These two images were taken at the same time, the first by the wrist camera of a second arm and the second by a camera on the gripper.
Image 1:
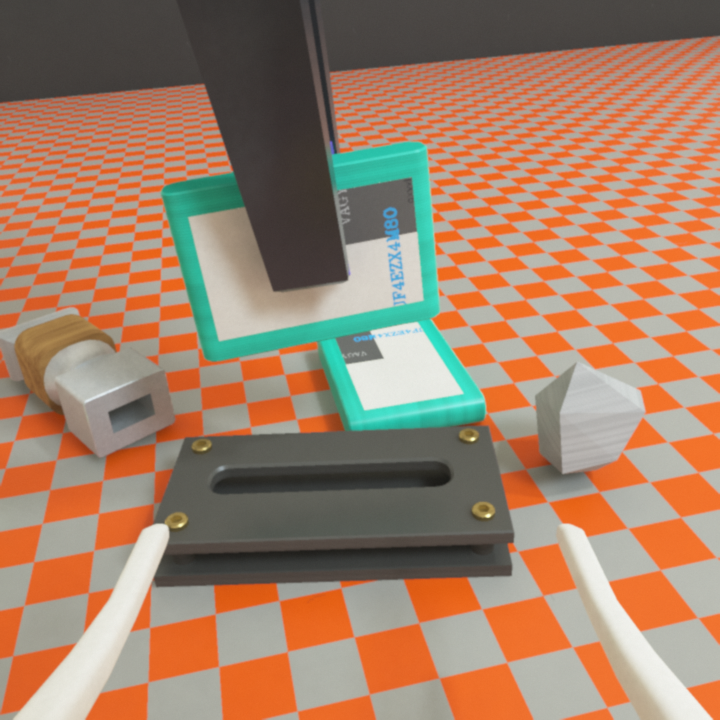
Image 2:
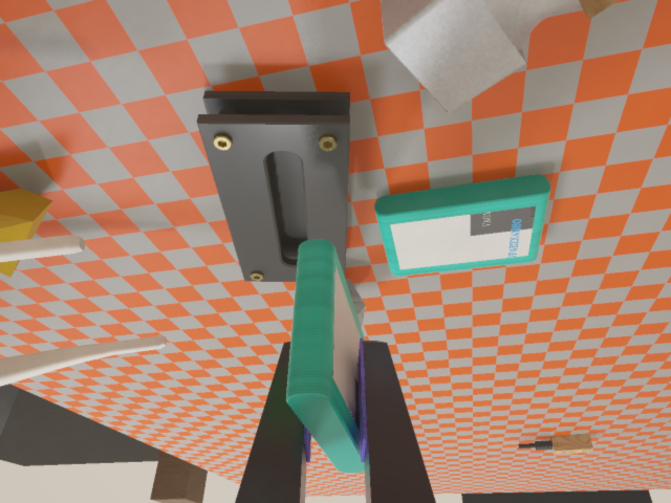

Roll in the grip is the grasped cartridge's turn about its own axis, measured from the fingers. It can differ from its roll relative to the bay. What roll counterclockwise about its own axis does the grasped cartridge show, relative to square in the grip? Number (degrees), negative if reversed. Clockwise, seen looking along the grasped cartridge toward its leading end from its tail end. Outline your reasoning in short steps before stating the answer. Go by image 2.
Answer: Across its leading end, its midline runs from (322, 302) to (350, 299)
Square in the fingers, that would run from (322, 300) to (351, 301)
So it's rolled about 12° counterclockwise
=> 12
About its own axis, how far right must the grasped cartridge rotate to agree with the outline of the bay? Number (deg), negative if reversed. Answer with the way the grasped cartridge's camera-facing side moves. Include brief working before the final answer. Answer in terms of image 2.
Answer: Across its leading end, its midline runs from (322, 302) to (350, 299)
Matched to the bay, that would run from (322, 300) to (351, 301)
So it's rolled about 12° left
=> 12
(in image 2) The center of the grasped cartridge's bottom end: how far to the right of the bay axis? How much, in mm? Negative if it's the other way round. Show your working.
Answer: Leading end at (336, 300), bay at (290, 218)
Gap along the axis ≈ 28.5 mm
Pushed straight in, it lands at (337, 218)
Its miss has a component of 47.8 px right
Scale that way ≈ 3.27 px/mm
Offset = 47.8 / 3.27 = 14.6 mm
=> 14.6
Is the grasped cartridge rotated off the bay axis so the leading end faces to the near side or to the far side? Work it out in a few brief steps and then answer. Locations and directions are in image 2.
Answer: Leading end at (336, 300)
30 mm back along its center line: (334, 409)
If it were straight, that would be at (335, 412)
The difference has a component of 2.7 px to the near side
At about 1.3 px/mm, that's 2.7 / 1.3 = 2.1 mm
Its tail end leans asin(2.1 / 30) = 4° that way, so its leading end points to the far side
=> Far side
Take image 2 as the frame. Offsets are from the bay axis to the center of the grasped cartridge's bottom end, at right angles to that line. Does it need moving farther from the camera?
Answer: Yes.
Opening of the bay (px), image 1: (329, 475)
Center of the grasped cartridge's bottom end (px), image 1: (323, 332)
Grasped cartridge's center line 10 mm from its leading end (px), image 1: (316, 291)
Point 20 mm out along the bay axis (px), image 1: (322, 400)
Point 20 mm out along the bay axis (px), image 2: (285, 273)
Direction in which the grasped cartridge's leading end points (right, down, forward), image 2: [0.02, -0.78, 0.63]
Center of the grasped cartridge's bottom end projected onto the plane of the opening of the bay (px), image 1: (332, 437)
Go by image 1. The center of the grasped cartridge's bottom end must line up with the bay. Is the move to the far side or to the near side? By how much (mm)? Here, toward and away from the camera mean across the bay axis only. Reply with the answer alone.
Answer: 14.6 mm to the near side
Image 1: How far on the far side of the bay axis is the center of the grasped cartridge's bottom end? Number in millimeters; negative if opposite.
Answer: 14.6
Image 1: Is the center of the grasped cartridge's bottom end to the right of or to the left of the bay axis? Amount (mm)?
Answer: 1.5 mm right
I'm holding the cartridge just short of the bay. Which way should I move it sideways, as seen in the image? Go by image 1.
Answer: Left.
